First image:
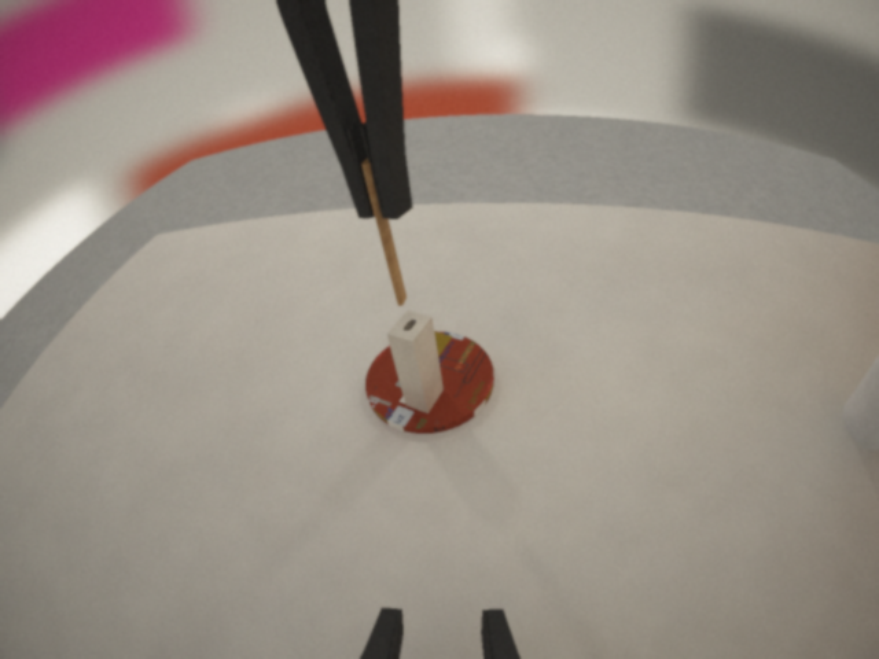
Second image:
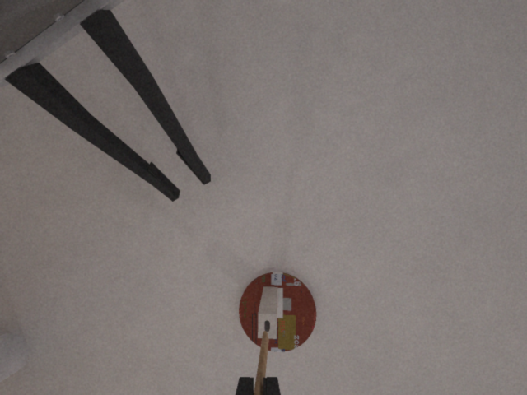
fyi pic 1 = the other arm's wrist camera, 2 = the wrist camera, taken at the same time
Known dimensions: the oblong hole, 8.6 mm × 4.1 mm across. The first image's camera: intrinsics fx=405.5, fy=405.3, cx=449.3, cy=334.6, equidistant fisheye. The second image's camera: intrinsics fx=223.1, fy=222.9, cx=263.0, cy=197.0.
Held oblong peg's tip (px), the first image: [402, 300]
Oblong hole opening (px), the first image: [409, 325]
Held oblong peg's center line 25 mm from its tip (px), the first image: [390, 254]
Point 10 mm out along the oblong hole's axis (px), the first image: [406, 308]
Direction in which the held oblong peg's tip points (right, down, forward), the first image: [0.12, 0.70, 0.70]
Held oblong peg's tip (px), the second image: [265, 336]
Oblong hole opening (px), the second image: [267, 326]
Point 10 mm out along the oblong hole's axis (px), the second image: [266, 333]
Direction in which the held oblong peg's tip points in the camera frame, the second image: [0.08, 0.07, 0.99]
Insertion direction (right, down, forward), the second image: [0.08, 0.02, 1.00]
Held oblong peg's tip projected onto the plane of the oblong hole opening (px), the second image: [267, 324]
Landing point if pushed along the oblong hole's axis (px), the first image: [407, 327]
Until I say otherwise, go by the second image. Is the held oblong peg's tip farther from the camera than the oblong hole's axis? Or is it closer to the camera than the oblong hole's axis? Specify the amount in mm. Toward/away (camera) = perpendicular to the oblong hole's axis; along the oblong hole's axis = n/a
1.7 mm closer
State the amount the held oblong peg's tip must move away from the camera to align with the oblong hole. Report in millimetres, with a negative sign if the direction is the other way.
1.7
